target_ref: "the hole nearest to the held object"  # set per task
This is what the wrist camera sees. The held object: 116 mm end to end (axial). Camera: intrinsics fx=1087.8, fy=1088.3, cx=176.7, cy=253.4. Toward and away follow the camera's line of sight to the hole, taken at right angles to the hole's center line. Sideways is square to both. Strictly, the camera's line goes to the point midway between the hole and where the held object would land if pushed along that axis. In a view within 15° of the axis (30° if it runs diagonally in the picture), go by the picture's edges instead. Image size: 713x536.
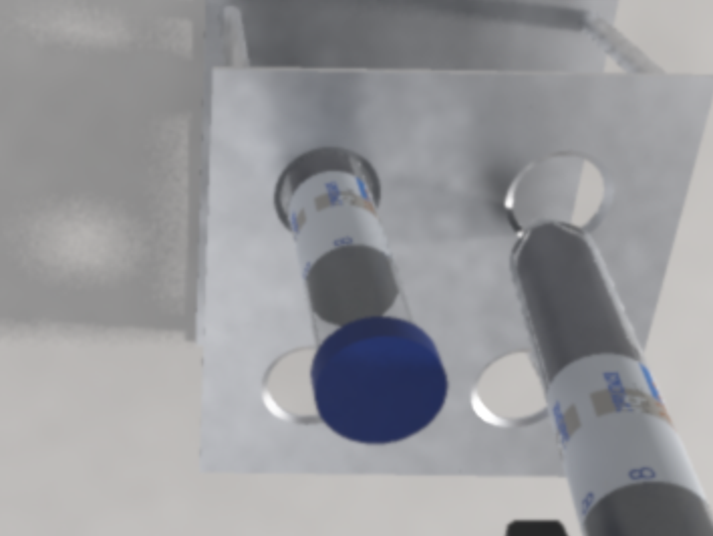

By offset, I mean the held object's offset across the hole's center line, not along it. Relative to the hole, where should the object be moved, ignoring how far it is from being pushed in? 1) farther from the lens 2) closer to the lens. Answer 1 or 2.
2
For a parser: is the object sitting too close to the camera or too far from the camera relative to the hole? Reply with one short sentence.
It is too far from the camera.
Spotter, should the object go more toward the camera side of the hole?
Yes
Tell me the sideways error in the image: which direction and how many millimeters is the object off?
Left, 5.6 mm
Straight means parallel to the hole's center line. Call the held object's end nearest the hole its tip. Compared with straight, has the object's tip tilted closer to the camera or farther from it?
Farther from the camera.
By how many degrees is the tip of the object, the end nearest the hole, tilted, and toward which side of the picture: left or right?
6° to the right
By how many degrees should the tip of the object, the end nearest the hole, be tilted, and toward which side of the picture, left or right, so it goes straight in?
6° to the left
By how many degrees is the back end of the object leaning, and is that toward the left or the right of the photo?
6°, toward the left.
